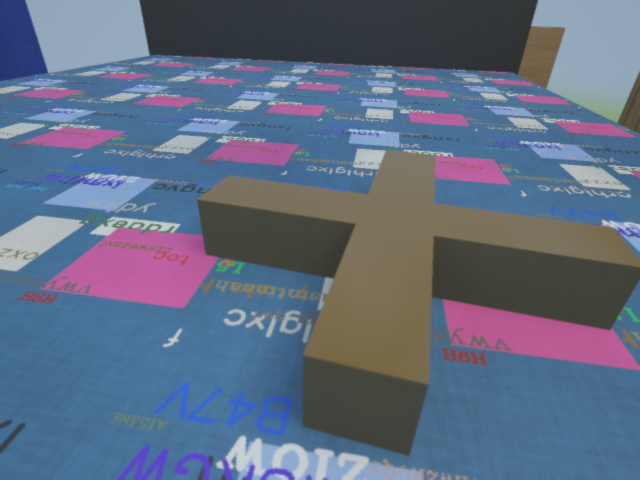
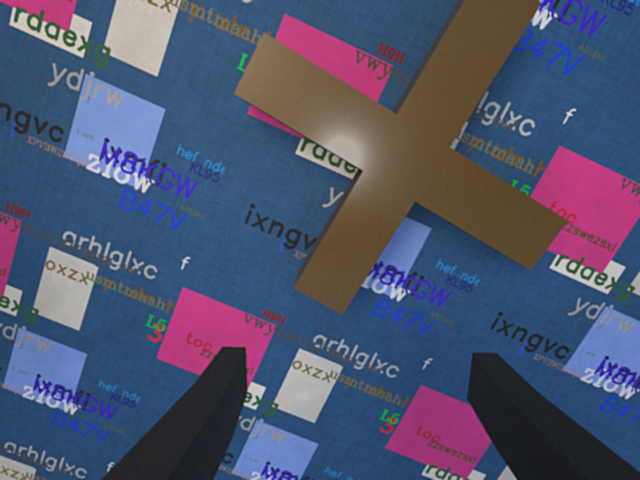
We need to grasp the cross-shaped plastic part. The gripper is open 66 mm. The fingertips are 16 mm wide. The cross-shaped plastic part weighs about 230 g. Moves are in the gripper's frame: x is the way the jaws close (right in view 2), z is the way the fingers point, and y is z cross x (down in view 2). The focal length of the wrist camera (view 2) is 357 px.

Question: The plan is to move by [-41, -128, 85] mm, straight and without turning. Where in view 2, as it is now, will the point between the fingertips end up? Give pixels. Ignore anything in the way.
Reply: [262, 5]

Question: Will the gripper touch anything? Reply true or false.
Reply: false

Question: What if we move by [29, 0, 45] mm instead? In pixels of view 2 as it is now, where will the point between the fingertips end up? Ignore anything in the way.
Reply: [418, 311]

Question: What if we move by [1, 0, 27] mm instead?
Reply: [354, 330]

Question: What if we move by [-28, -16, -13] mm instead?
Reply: [251, 344]

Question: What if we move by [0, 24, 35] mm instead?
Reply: [348, 375]

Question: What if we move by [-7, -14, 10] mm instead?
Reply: [335, 315]

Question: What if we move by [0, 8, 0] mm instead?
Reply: [356, 396]
